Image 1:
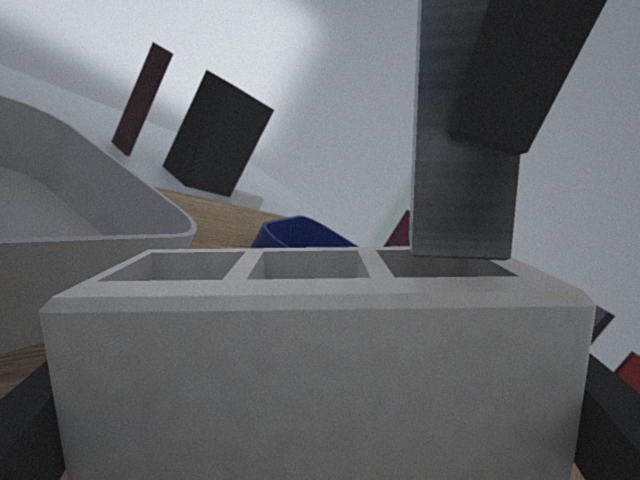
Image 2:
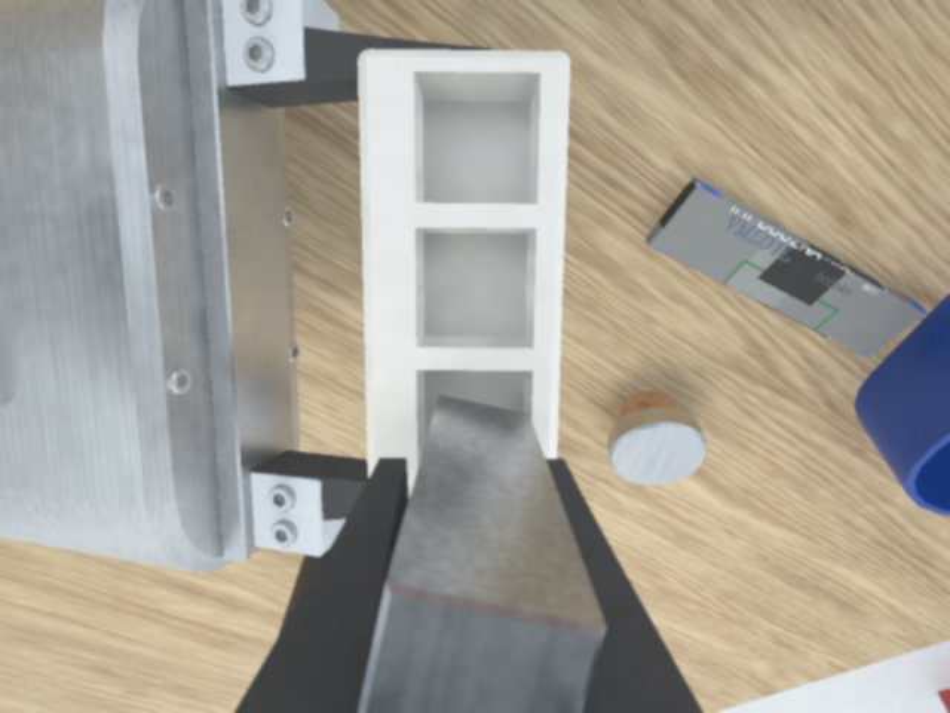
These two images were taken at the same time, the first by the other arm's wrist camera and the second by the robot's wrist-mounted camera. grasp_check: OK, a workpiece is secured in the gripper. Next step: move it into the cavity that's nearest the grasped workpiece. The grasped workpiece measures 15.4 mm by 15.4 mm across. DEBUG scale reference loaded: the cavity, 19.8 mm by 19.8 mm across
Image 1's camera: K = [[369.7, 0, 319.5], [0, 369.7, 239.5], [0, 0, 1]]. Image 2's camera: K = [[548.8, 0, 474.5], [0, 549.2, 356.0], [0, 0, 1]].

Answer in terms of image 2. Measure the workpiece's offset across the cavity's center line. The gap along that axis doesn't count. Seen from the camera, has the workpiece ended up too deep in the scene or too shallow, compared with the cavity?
Too deep
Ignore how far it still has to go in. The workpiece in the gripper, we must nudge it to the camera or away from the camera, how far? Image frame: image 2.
To the camera, 2.8 mm.
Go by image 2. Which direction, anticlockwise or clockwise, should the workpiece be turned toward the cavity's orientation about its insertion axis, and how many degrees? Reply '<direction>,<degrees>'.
anticlockwise,12
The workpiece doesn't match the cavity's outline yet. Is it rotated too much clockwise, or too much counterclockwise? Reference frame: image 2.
It's rotated too much clockwise.
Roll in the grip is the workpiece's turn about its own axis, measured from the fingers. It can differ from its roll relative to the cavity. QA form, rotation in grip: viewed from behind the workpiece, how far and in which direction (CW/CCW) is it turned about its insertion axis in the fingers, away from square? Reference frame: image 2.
12° CW
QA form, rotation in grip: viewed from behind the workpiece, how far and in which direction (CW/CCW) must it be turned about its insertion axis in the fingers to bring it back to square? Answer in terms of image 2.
12° CCW
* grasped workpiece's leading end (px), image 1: [453, 249]
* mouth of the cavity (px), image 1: [437, 261]
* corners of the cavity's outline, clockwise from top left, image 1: [375, 250], [469, 249], [519, 276], [394, 277]
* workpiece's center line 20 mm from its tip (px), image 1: [460, 136]
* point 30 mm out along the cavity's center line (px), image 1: [446, 89]
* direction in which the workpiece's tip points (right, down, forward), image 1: [0.01, 0.98, 0.20]
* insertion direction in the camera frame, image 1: [0.01, 0.98, 0.19]
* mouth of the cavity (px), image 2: [474, 426]
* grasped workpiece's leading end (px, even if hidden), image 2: [474, 446]
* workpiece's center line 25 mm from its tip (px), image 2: [473, 512]
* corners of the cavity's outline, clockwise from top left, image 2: [416, 369], [533, 370], [530, 481], [417, 480]
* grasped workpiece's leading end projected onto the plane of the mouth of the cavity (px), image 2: [474, 442]
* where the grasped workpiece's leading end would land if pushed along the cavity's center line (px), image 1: [452, 261]
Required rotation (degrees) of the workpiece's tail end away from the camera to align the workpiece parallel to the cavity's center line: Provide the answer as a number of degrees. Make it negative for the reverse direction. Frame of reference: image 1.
0
